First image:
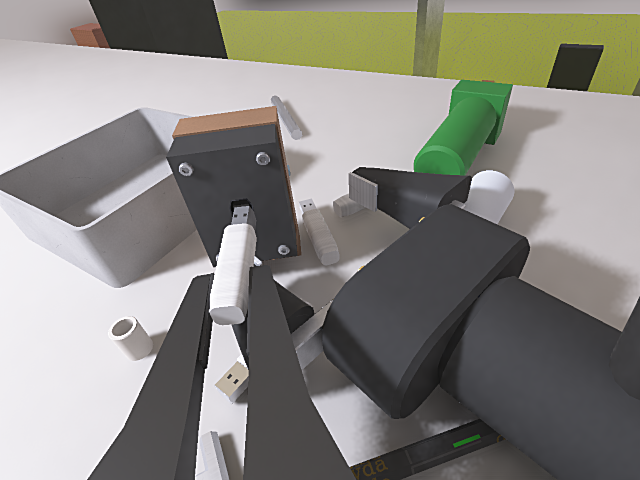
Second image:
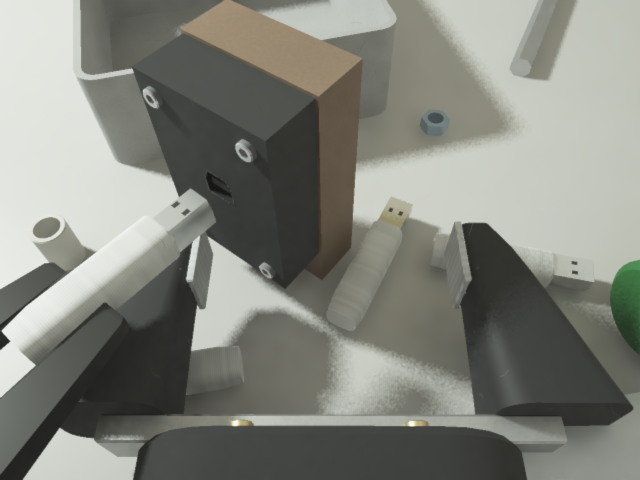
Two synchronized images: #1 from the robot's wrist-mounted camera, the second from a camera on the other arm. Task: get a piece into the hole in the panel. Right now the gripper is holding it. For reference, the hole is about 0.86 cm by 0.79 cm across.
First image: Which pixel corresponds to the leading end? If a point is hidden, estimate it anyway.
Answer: [244, 213]
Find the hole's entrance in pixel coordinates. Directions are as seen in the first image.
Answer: [241, 208]
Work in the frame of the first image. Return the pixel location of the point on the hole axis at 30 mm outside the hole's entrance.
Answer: [235, 259]
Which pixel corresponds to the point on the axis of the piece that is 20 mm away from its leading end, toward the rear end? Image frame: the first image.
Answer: [238, 249]
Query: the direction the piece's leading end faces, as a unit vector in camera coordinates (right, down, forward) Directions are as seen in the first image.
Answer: [-0.06, -0.67, 0.74]
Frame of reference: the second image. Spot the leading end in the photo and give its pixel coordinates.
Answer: [202, 203]
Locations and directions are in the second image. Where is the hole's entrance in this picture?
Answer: [219, 187]
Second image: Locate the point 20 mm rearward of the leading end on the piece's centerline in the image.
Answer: [135, 257]
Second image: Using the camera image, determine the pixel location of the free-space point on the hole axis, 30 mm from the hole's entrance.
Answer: [125, 268]
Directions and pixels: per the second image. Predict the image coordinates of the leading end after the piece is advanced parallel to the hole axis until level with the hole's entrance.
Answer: [223, 185]
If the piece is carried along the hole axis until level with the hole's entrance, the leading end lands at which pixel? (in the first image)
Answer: [245, 202]
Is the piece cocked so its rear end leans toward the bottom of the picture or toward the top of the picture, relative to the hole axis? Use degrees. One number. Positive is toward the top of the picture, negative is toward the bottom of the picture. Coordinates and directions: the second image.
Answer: 2
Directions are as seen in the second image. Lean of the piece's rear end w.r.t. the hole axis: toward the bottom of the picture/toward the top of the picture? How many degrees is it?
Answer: up, 2°
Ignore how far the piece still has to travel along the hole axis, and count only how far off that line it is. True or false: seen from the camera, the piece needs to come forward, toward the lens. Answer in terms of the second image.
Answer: False
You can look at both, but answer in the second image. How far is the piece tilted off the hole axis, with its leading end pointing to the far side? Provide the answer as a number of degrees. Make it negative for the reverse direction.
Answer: -2
